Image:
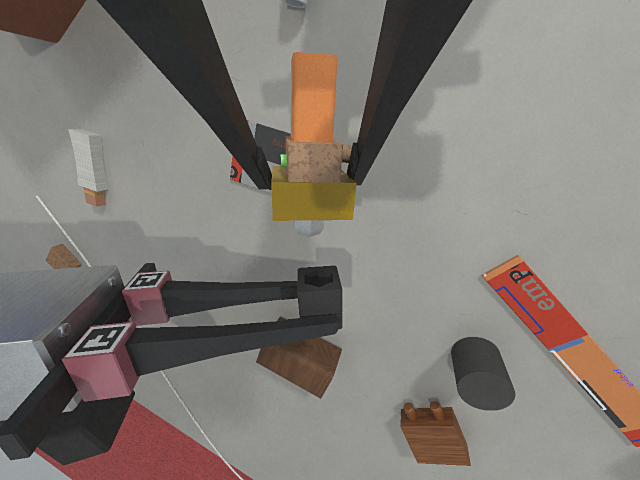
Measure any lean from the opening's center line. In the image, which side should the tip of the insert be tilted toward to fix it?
Right

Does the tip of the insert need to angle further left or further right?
Further right

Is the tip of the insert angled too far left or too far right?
Too far left

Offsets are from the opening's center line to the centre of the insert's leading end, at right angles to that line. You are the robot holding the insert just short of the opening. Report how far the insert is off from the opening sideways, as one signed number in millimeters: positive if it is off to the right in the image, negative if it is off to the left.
-4 mm

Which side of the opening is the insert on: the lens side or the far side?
the far side

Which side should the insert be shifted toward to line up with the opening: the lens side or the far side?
the lens side
